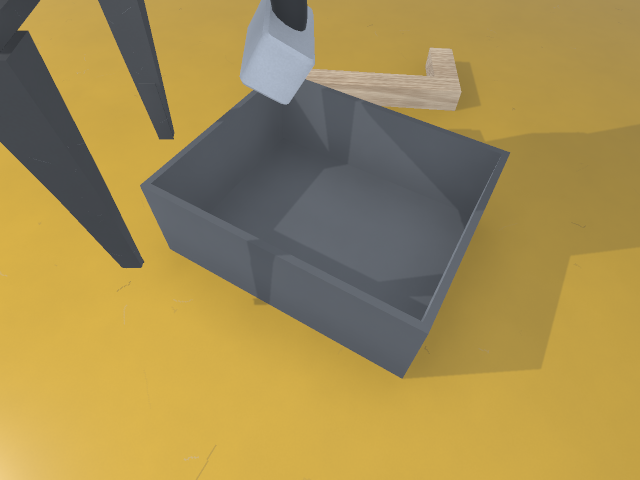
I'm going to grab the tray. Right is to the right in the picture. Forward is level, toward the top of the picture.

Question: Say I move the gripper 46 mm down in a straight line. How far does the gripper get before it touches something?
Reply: All the way
